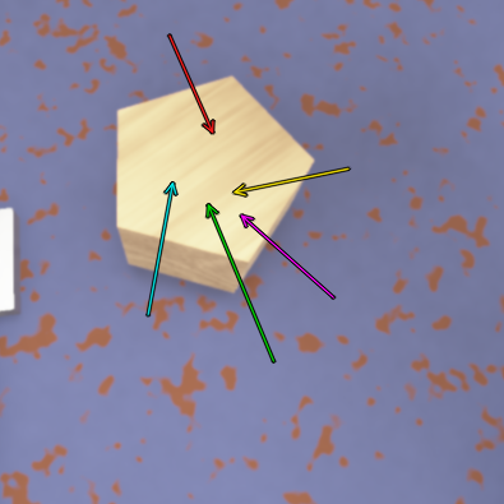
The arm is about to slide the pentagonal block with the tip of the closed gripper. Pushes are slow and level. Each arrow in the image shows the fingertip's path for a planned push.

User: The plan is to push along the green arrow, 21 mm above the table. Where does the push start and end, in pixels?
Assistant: From [273, 361] to [208, 205]

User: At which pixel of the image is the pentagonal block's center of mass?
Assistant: [202, 189]

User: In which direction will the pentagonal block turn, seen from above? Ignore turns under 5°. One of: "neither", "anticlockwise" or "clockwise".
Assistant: neither
